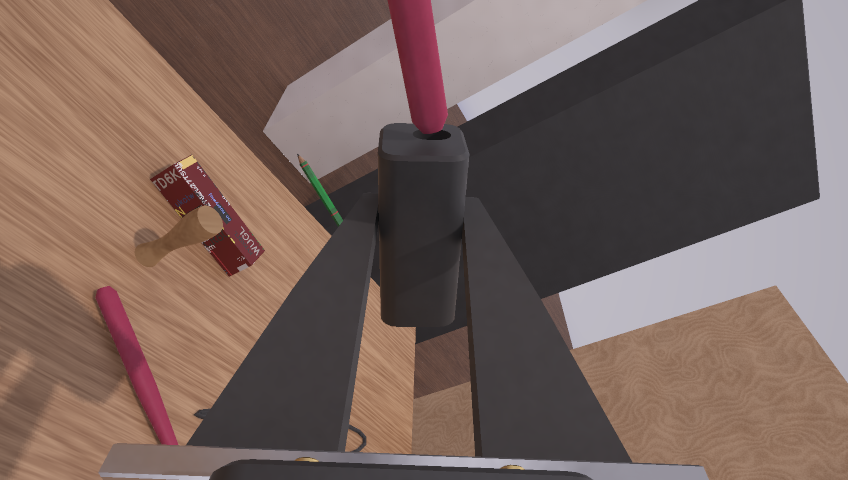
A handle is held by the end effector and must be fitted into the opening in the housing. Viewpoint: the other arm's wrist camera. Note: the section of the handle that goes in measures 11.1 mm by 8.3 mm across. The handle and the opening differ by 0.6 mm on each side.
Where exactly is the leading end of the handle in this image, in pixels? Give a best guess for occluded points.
(431, 129)

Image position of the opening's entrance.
(431, 134)

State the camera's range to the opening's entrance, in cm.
15.8 cm

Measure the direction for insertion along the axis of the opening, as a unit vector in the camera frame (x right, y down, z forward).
[-0.03, 0.84, 0.54]

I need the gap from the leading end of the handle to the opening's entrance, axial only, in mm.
3

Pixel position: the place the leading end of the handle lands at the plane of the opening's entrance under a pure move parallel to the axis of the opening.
(431, 139)

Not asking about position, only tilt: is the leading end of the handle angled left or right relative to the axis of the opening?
right

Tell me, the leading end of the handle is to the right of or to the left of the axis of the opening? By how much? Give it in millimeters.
0 mm

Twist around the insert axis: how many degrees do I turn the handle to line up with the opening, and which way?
11°, clockwise

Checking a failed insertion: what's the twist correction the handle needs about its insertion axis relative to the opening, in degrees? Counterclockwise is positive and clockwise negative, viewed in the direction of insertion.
-11°

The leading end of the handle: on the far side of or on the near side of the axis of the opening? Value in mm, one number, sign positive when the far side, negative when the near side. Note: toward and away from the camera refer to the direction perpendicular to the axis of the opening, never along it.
-4

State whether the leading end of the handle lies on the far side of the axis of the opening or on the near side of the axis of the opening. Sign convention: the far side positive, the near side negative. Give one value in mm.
-4

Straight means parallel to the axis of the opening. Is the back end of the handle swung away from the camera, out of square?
No

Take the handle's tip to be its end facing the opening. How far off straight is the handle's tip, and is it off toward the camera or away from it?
6°, away from the camera
